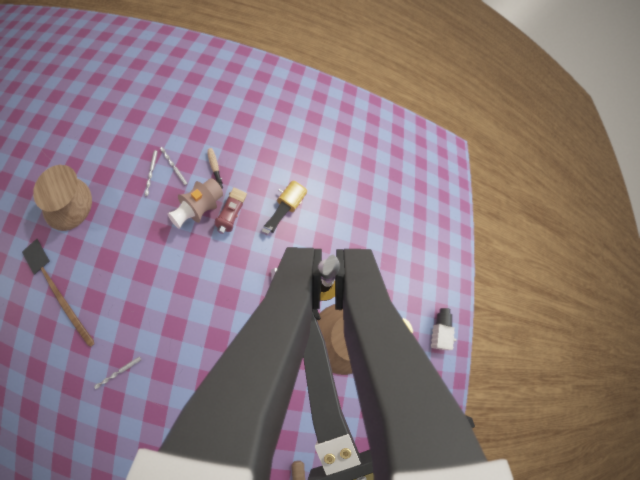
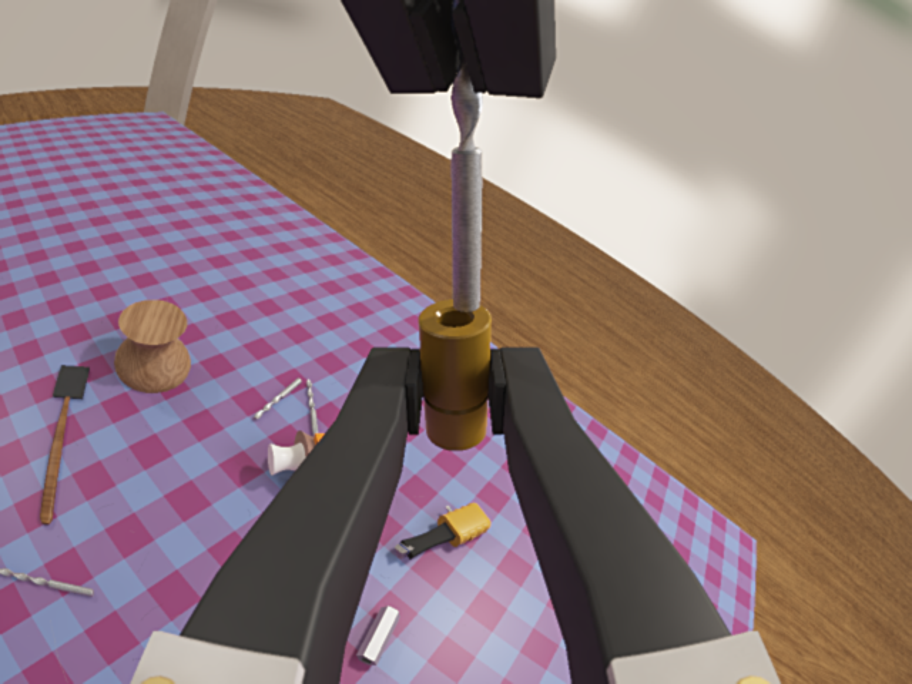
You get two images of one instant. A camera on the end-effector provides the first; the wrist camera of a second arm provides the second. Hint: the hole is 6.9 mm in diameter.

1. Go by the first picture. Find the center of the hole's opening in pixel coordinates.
(323, 284)
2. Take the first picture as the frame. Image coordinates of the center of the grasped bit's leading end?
(327, 280)
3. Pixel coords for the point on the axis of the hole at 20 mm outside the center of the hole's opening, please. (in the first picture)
(323, 282)
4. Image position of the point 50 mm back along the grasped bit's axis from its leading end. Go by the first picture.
(328, 272)
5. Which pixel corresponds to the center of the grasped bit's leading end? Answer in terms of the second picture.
(466, 307)
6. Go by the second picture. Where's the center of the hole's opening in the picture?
(454, 316)
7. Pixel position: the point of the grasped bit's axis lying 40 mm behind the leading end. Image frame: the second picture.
(466, 110)
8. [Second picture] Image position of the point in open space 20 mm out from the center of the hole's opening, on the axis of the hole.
(453, 226)
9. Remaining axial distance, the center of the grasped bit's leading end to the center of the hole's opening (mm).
1.6 mm
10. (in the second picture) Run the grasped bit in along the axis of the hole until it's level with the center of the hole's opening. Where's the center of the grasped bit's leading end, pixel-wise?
(466, 313)
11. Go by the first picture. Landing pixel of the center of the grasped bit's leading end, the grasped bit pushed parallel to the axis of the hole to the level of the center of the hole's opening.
(327, 280)
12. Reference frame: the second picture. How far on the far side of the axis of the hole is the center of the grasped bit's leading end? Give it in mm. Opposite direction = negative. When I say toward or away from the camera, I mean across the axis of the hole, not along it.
1.1
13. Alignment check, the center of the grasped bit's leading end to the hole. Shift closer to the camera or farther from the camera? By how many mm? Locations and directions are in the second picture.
closer, 1.1 mm
